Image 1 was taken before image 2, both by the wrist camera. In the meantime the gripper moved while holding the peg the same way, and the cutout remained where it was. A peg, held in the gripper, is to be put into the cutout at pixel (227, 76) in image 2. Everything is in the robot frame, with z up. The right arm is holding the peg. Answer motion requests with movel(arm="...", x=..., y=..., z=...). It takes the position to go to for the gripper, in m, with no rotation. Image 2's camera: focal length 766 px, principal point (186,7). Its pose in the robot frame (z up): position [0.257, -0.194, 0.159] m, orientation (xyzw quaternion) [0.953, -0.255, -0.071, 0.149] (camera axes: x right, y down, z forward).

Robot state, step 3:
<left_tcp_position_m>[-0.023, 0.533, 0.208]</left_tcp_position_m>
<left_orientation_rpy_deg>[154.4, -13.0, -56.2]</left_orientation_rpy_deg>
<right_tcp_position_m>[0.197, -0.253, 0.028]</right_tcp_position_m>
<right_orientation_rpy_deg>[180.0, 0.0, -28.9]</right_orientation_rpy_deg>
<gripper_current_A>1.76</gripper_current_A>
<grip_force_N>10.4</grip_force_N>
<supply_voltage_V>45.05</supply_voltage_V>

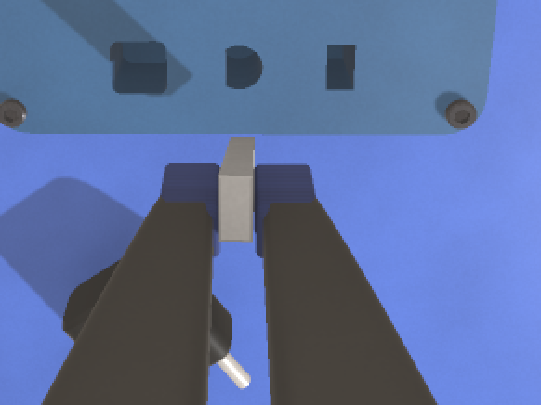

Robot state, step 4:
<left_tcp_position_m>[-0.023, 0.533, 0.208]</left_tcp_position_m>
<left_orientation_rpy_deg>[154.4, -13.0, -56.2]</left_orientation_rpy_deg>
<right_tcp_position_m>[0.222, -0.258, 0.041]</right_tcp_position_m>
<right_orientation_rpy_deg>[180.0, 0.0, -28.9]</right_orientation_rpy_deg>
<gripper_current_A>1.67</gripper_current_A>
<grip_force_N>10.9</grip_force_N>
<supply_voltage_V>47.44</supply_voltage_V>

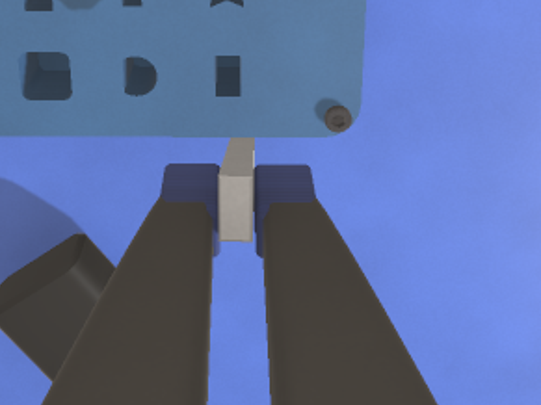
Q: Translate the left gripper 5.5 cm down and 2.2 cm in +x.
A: movel(arm="left", x=-0.001, y=0.533, z=0.153)

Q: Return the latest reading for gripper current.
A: 1.67 A
